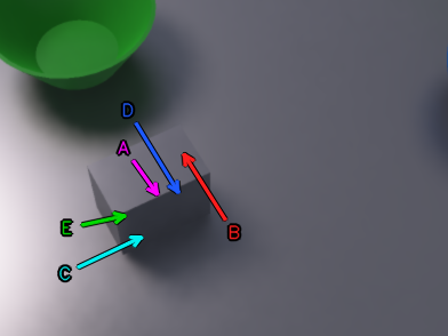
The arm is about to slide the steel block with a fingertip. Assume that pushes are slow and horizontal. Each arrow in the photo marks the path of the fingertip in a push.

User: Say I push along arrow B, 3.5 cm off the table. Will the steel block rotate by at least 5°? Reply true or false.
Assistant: true
